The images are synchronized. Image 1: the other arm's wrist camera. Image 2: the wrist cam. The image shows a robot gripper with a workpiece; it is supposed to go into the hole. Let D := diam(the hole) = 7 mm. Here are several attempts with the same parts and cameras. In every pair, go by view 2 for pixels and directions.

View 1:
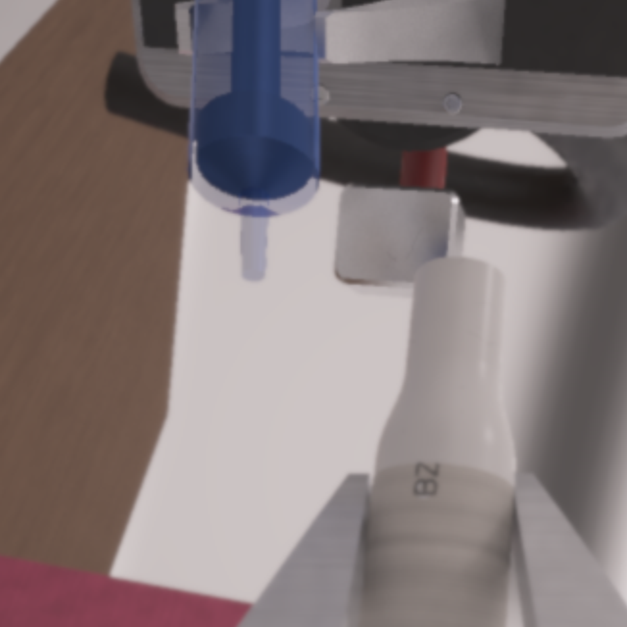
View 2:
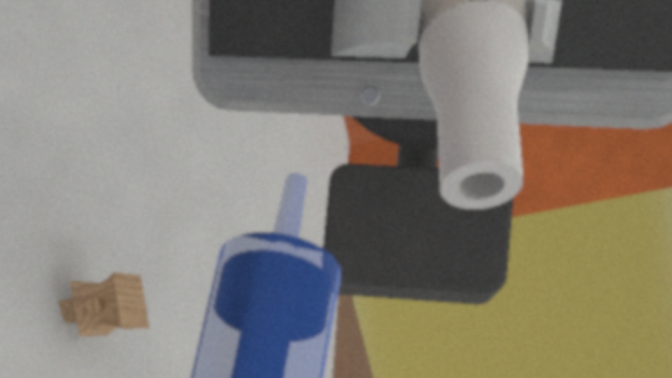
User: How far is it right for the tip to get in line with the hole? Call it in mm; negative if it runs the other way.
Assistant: 28.1
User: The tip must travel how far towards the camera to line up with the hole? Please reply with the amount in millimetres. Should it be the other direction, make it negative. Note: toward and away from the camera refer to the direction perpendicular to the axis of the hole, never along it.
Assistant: -5.0
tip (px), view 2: (296, 179)
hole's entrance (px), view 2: (481, 186)
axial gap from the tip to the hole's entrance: 0.4 mm

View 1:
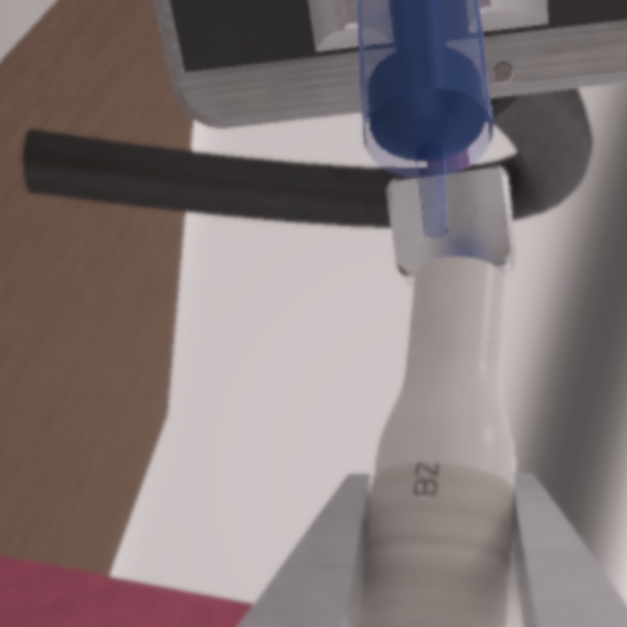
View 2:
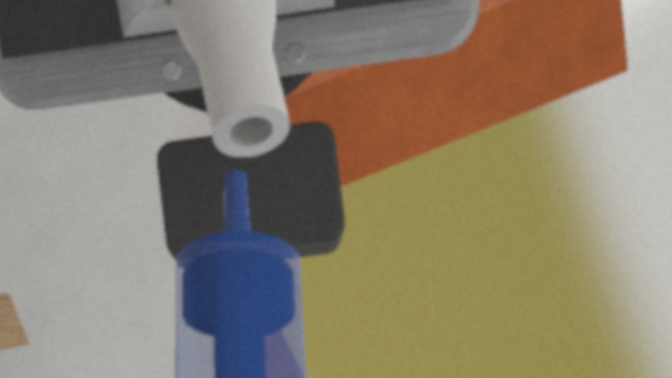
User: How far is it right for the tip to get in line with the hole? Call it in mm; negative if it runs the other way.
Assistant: 3.9
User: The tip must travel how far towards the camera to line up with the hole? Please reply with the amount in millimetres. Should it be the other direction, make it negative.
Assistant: 0.4
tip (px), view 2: (235, 176)
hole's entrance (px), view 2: (251, 132)
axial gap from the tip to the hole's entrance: 7.1 mm

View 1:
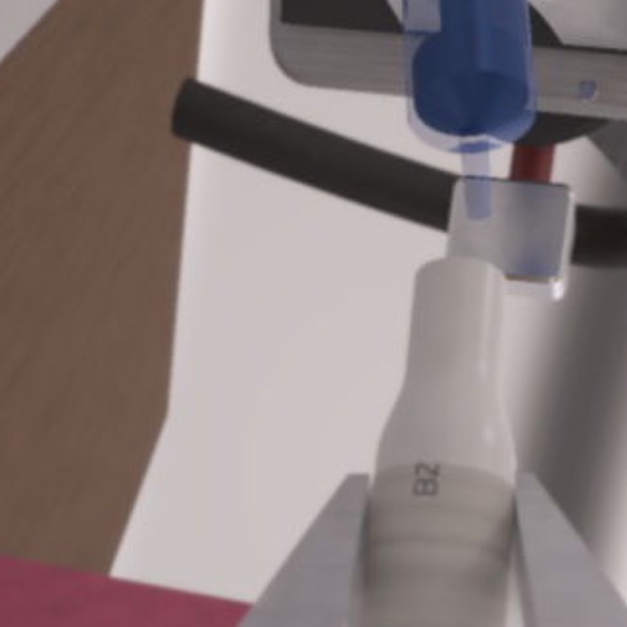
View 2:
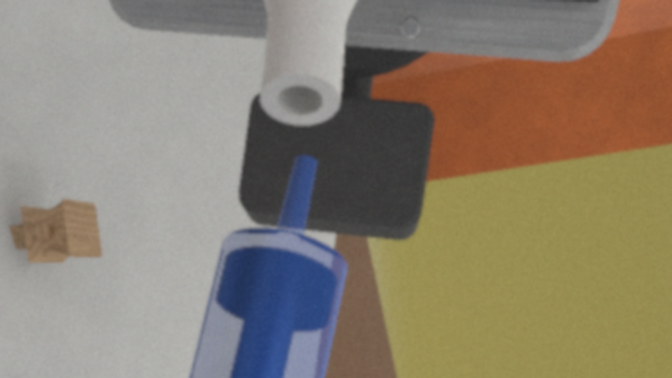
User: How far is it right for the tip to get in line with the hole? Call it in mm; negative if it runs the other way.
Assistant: -1.7
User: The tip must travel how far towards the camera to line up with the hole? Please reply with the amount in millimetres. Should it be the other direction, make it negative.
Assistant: -0.5
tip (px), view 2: (306, 161)
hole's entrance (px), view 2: (300, 100)
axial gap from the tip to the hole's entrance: 11.0 mm

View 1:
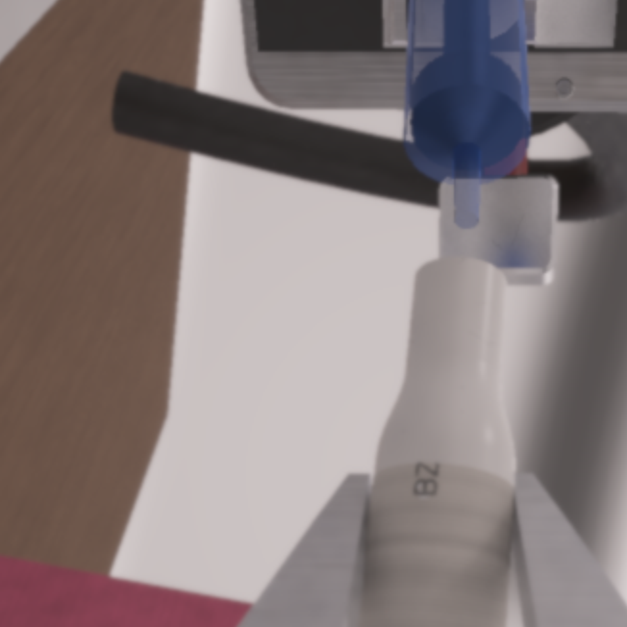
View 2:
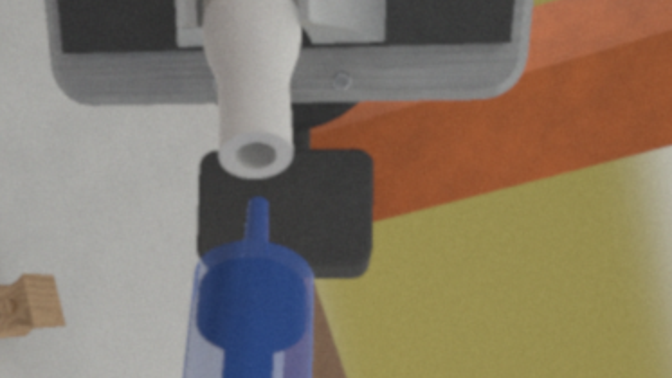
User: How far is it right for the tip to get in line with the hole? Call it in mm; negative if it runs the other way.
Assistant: -0.2
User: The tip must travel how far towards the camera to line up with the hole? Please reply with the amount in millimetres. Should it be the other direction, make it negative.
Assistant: 0.1
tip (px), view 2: (258, 204)
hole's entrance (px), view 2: (255, 155)
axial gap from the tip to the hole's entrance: 9.4 mm

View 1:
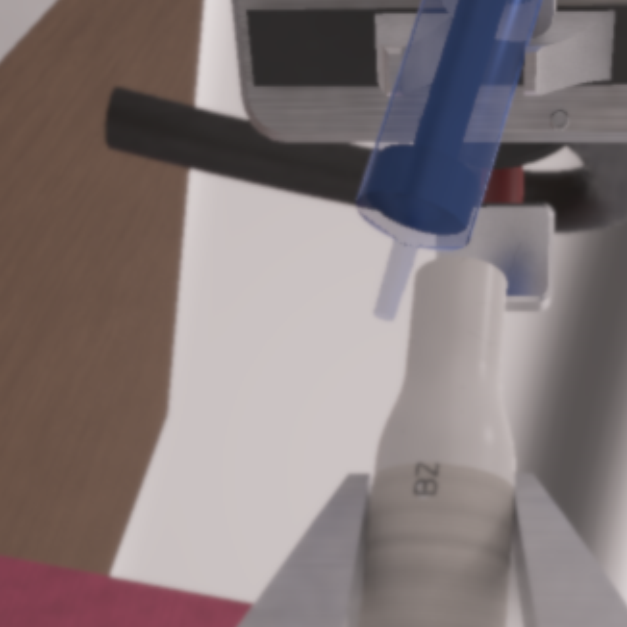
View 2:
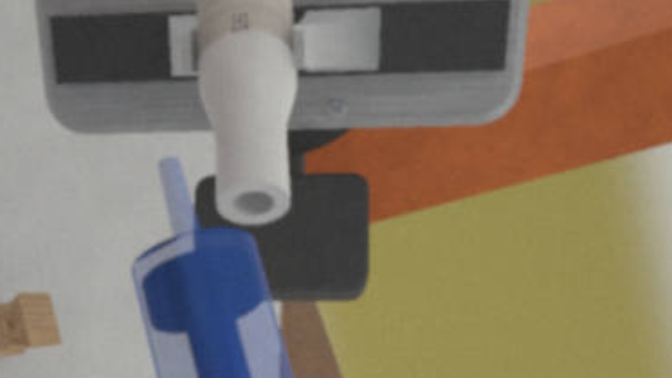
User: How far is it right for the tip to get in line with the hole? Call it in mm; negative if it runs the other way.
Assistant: 13.2
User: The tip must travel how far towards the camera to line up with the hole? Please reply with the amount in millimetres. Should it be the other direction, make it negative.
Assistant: -15.2
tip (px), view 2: (168, 162)
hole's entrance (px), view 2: (253, 203)
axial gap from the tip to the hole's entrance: 2.7 mm

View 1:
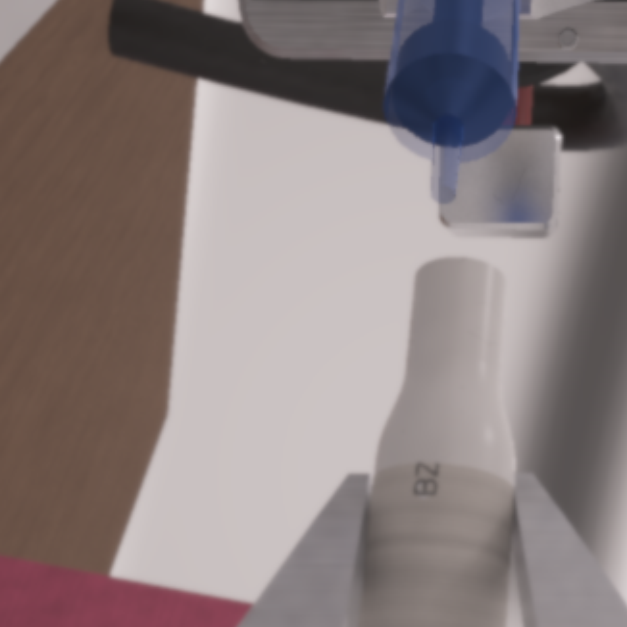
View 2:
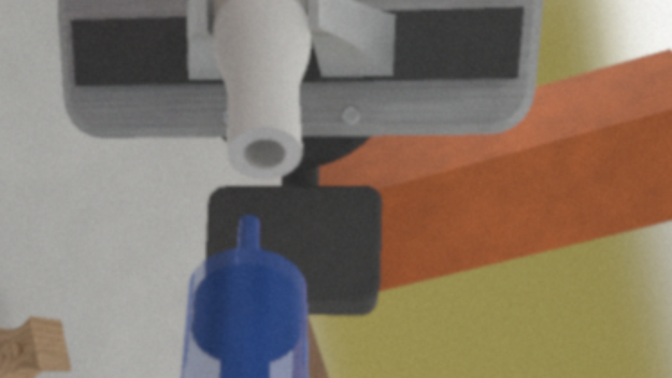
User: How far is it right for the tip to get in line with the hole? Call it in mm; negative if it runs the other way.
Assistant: 2.7
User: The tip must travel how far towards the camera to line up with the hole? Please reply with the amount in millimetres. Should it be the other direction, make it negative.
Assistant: 6.0
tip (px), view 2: (249, 222)
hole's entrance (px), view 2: (264, 154)
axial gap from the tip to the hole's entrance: 9.2 mm
